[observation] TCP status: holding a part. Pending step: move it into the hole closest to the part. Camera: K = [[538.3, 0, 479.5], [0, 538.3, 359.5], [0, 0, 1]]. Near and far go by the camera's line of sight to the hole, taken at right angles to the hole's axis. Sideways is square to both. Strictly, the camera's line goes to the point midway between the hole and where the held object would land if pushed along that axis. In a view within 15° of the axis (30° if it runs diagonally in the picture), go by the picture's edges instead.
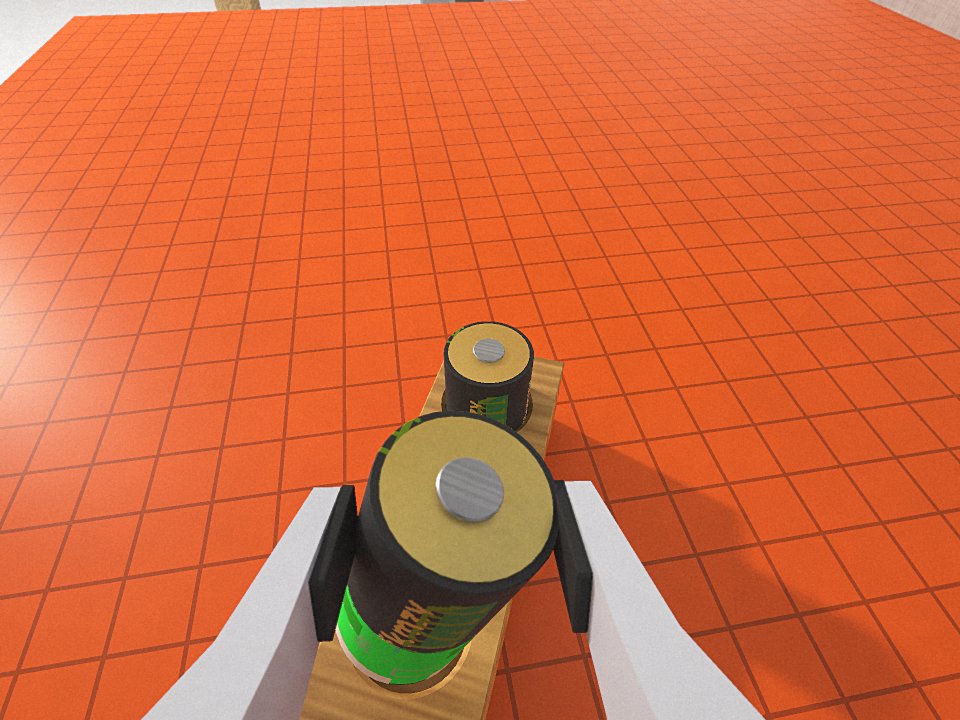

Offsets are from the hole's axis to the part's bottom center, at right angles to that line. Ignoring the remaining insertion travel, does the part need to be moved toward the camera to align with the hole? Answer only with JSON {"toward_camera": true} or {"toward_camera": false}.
{"toward_camera": false}
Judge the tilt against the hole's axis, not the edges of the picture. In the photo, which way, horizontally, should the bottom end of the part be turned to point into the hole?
Right
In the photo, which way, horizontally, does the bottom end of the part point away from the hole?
Left
